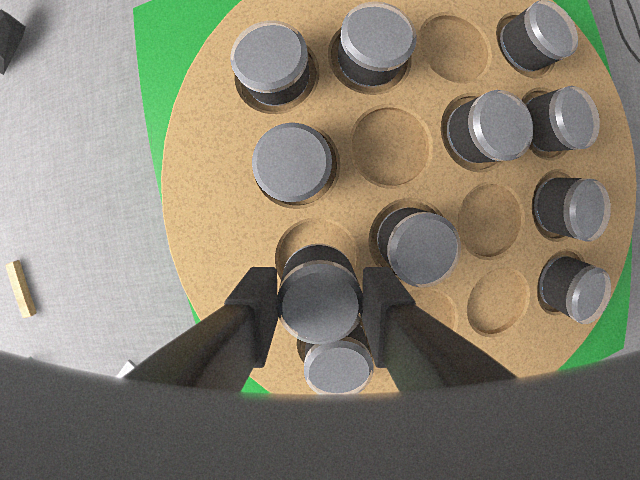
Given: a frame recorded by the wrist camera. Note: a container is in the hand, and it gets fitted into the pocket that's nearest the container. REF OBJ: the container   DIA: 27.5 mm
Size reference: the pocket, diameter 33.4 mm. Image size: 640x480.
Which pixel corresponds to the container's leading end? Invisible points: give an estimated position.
[318, 276]
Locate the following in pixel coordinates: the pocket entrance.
[317, 259]
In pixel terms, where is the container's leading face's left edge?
[288, 276]
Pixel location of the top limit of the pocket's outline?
[317, 220]
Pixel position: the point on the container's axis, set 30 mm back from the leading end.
[320, 306]
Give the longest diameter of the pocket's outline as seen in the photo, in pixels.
79 px
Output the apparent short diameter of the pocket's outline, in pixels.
76 px
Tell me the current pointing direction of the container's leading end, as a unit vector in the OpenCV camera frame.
[-0.02, -0.21, 0.98]
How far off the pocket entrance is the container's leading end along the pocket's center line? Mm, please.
Unclear from nearly end-on: roughly 4 to 20 mm. A look from the side would help.
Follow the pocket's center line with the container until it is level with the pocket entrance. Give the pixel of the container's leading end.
[318, 269]
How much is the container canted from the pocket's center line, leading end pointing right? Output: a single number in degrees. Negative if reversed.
-1.4
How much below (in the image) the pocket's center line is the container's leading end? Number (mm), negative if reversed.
+4.1
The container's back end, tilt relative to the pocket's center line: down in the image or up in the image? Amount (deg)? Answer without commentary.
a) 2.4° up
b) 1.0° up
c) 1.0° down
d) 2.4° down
d
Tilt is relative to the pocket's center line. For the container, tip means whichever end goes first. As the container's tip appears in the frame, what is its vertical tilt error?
Tip tilted up
